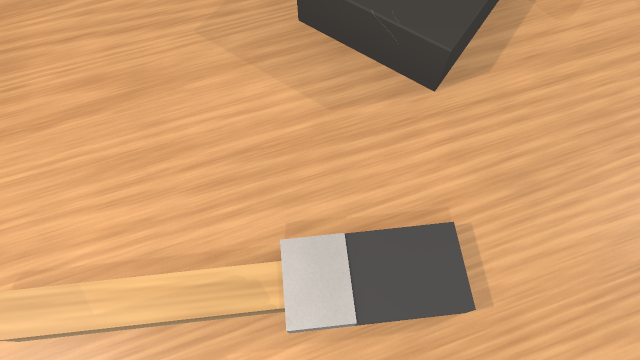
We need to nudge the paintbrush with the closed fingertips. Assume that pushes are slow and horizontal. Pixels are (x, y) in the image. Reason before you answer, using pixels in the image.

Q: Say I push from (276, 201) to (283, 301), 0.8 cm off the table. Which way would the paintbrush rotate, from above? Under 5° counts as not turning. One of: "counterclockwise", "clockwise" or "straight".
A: Center of mass: (266, 288)
Looking along the push, its line passes 0.7 cm left of the center of mass.
Pushing on the left turns it clockwise.
Answer: clockwise
